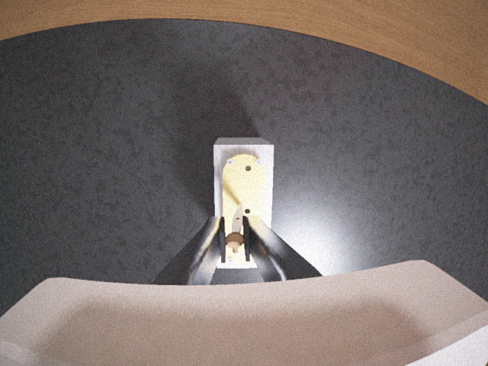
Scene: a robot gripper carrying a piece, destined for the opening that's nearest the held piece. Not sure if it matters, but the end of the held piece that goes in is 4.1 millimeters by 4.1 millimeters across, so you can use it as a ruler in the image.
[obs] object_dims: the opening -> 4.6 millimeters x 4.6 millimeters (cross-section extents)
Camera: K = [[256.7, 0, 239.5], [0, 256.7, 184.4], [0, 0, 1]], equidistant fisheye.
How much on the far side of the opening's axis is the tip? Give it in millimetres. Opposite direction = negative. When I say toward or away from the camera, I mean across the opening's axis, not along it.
-5
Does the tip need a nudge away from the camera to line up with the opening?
Yes
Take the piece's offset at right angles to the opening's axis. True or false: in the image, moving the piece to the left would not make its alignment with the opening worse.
False
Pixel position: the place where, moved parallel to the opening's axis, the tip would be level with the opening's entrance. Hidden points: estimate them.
(240, 206)
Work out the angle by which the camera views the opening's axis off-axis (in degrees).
20.8
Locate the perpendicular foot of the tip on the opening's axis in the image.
(247, 211)
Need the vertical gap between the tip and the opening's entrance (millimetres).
1
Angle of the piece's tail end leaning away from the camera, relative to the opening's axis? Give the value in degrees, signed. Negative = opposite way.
-0.9
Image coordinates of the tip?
(240, 206)
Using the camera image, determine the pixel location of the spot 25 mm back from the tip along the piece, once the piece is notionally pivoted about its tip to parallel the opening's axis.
(242, 218)
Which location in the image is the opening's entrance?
(247, 211)
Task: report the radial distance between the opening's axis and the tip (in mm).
7
